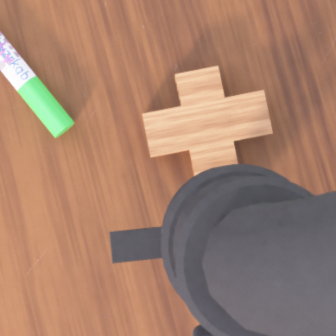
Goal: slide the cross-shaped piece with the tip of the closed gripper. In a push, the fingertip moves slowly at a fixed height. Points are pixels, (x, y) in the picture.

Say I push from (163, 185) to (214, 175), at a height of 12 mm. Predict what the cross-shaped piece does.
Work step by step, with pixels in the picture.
In the picture, it goes mostly right.
The center of mass is at (206, 124).
The push's line passes below the center of mass.
Pushing right, below the center of mass, turns it counterclockwise.
Answer: It slides, and turns counterclockwise by about 25° (seen from above).
